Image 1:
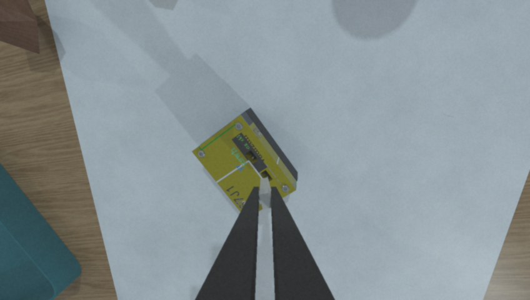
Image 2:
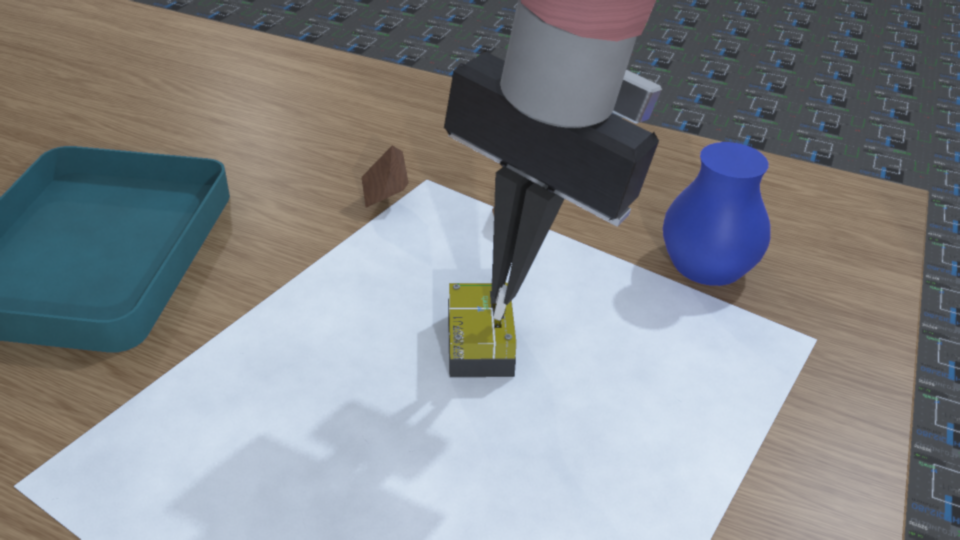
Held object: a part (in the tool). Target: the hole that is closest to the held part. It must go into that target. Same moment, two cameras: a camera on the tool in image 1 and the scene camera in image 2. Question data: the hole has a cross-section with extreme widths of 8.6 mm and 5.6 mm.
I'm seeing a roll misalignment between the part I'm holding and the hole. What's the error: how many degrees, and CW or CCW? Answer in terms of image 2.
22.6° CW
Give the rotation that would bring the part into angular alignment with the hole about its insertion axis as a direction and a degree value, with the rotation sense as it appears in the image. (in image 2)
anticlockwise 22.6 deg
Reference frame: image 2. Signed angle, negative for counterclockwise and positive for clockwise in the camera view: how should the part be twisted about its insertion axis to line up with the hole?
-22.6°
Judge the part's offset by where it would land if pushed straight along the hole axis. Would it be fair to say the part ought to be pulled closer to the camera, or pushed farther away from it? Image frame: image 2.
pushed
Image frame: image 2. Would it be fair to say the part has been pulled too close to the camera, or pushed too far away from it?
pulled
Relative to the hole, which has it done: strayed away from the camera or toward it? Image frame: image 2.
toward
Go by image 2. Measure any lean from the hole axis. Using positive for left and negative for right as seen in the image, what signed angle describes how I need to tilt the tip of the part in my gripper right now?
-8.1°
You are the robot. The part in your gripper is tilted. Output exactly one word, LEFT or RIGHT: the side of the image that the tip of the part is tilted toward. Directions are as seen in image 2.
LEFT
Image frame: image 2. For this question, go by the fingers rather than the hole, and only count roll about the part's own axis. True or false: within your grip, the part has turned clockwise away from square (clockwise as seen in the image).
False
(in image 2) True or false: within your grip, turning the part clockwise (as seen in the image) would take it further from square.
False
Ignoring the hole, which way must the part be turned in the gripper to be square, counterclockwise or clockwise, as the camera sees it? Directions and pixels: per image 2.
It must be turned clockwise in the gripper.
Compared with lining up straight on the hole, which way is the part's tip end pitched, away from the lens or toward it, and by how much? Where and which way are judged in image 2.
Away from the lens, 2.5°
